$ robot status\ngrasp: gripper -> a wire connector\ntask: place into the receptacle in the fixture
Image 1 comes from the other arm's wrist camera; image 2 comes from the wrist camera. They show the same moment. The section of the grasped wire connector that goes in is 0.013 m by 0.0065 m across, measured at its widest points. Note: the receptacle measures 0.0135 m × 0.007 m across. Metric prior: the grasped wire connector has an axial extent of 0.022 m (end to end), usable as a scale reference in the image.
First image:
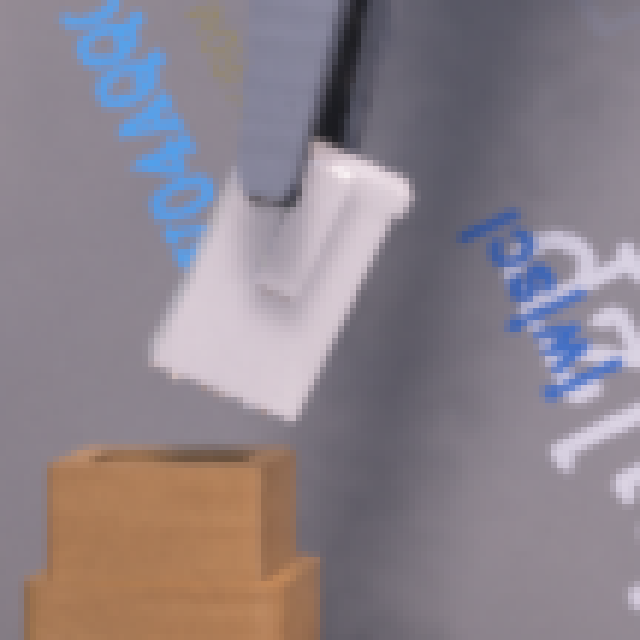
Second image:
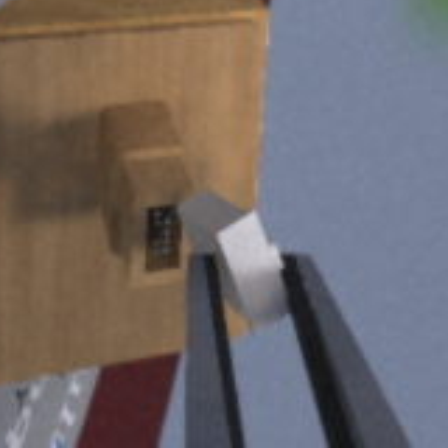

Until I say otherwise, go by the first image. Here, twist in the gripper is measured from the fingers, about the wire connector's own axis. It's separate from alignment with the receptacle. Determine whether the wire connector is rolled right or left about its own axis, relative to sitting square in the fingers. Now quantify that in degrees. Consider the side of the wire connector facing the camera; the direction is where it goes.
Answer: 23.0 degrees right
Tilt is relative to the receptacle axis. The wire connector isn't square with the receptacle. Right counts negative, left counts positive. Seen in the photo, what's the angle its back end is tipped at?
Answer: -24.6°
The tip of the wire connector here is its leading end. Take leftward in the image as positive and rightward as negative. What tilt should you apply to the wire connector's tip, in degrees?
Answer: -24.6°
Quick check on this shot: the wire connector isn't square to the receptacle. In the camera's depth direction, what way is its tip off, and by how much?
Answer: Away from the camera, 10.2°
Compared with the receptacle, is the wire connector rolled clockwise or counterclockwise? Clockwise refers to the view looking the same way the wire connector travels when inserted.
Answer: Counterclockwise
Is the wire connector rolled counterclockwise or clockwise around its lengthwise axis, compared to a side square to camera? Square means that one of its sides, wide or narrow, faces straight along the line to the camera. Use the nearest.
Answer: Counterclockwise
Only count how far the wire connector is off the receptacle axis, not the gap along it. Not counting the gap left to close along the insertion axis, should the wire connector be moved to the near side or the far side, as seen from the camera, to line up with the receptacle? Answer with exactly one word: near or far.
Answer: far
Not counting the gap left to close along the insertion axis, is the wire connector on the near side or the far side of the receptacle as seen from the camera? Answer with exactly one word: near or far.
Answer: near
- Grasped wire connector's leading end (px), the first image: (221, 385)
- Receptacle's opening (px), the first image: (173, 457)
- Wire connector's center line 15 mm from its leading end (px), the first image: (295, 229)
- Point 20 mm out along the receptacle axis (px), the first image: (171, 229)
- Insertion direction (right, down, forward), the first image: [0.00, 1.00, 0.05]
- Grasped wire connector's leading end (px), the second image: (204, 233)
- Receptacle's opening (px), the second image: (163, 238)
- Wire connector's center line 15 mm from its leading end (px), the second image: (236, 258)
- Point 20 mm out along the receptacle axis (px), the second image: (196, 332)
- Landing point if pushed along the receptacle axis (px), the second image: (192, 206)
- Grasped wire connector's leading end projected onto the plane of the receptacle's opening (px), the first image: (222, 466)
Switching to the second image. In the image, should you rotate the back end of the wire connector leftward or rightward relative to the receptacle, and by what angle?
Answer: Leftward, 11.7°
